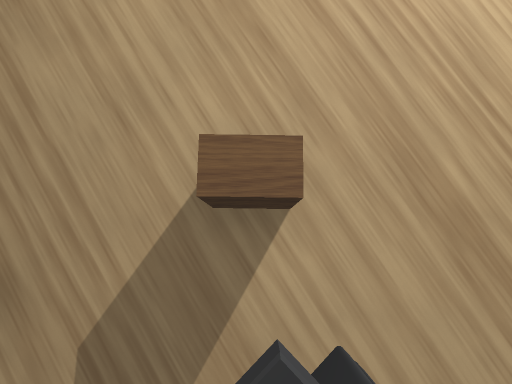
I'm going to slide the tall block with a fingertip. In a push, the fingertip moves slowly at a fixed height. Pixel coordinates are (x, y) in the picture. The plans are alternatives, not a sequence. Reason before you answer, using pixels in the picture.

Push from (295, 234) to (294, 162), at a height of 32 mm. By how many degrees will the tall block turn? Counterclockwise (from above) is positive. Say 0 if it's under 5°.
Center of mass: (251, 177)
Looking along the push, its line passes 28 mm right of the center of mass.
Pushing on the right turns it counterclockwise.
Answer: 52

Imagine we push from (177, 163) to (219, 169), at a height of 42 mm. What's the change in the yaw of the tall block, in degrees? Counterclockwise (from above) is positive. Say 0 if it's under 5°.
Center of mass: (251, 177)
The line of the push goes through the center of mass.
That leaves almost no lever to turn it.
Answer: 0
